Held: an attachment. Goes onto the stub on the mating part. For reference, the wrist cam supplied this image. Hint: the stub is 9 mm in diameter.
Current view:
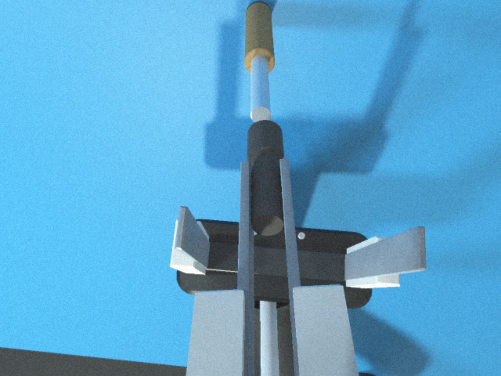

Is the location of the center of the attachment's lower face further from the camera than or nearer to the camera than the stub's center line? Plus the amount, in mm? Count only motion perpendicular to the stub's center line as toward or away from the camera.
5 mm further
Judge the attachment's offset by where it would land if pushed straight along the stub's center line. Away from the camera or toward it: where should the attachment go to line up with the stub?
Toward it
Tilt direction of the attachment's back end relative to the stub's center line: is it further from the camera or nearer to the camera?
nearer
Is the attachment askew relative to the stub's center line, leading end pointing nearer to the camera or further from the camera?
further
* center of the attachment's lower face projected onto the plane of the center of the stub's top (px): (264, 123)
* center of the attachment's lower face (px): (264, 134)
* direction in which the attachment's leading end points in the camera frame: [0.01, -0.68, 0.73]
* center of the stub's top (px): (260, 115)
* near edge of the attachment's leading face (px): (264, 119)
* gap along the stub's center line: 8 mm
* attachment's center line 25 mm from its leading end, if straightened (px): (266, 172)
